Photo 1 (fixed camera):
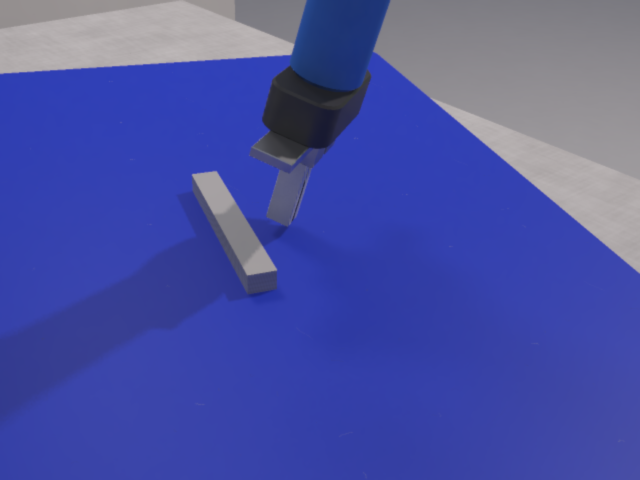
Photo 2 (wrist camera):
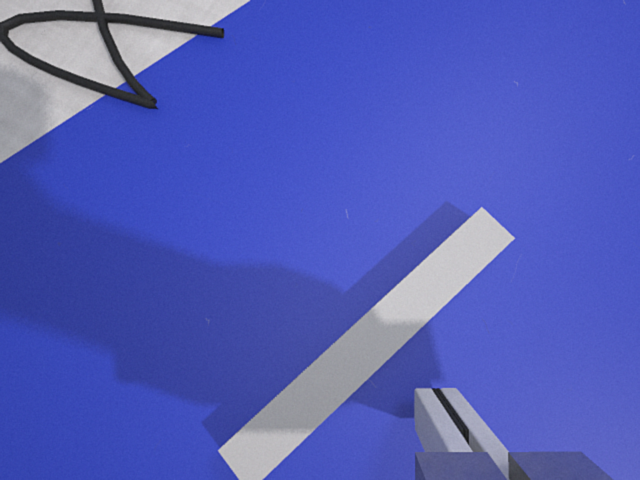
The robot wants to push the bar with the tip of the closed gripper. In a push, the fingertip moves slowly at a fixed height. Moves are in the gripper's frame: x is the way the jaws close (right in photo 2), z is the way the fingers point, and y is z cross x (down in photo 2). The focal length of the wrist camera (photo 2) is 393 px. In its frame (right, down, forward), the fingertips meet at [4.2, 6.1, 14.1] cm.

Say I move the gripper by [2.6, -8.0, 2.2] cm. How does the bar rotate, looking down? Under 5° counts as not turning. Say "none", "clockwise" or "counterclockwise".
counterclockwise
